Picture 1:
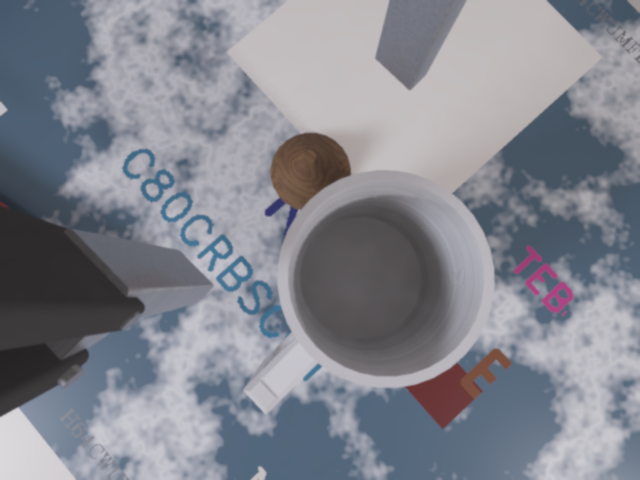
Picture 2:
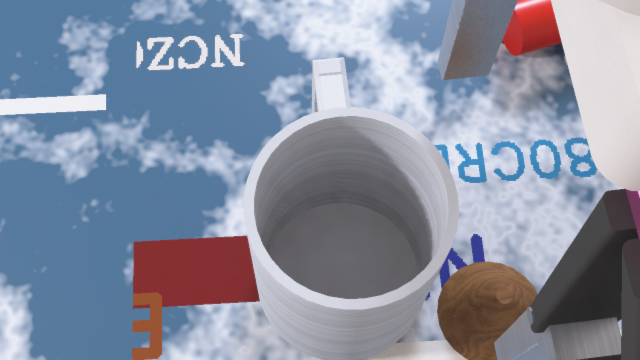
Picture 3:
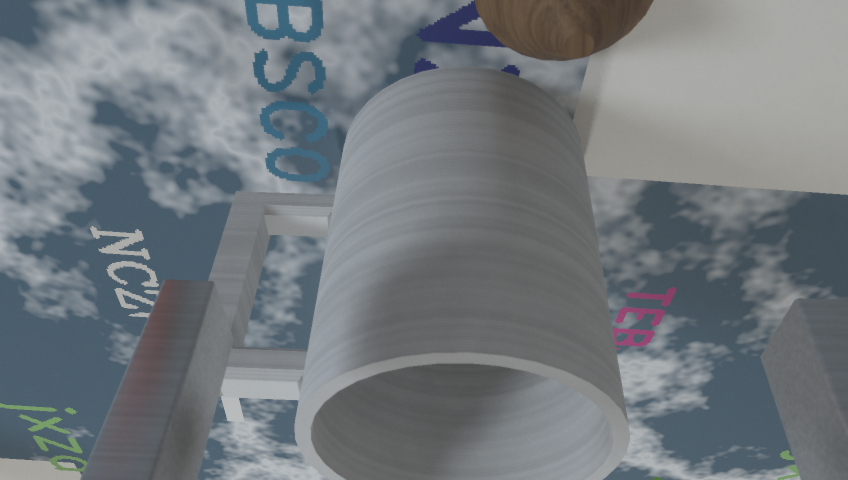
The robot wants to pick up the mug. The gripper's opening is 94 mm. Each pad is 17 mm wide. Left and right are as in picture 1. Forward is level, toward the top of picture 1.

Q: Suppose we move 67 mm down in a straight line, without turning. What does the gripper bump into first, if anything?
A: Nothing
